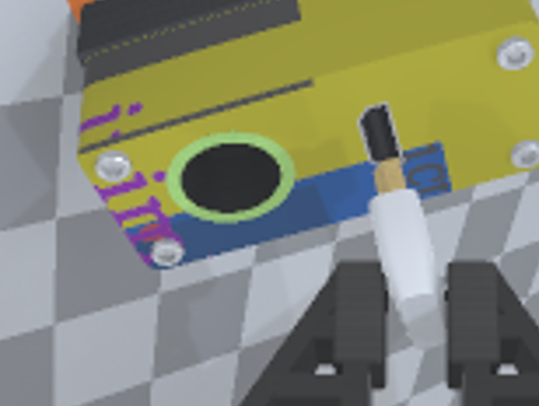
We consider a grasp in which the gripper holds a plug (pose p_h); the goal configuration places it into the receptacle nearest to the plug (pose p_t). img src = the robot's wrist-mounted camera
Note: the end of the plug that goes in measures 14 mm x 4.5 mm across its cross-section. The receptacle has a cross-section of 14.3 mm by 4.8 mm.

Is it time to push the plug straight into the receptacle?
Yes. It's lined up and straight, so slide it straight in.
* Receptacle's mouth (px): [379, 137]
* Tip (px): [392, 188]
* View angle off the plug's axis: 49°
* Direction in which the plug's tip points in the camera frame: [-0.19, -0.75, 0.63]
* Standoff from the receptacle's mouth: 12 mm
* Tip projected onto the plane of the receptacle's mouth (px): [380, 137]
